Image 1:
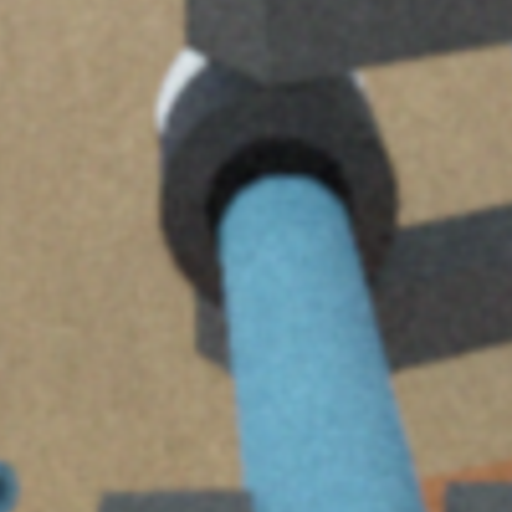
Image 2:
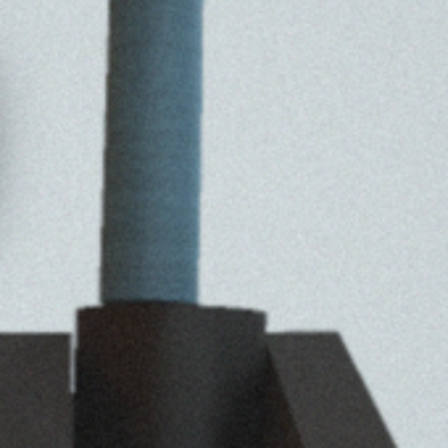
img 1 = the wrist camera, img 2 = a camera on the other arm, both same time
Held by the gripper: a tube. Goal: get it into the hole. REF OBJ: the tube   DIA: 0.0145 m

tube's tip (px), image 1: (285, 239)
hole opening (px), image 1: (279, 208)
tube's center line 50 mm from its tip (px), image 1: (315, 406)
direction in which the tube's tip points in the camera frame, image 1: [-0.05, -0.34, 0.94]
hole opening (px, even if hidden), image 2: (171, 312)
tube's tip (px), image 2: (148, 303)
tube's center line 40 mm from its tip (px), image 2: (155, 37)
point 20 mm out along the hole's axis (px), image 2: (174, 176)
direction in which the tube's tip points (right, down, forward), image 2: [-0.03, 0.99, -0.14]
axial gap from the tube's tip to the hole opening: 1.1 mm
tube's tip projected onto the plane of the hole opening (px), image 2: (148, 311)
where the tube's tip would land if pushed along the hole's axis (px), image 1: (285, 236)
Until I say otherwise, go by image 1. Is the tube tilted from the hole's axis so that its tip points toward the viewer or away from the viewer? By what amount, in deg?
0°
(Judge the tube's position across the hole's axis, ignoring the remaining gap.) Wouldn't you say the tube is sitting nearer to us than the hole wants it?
No
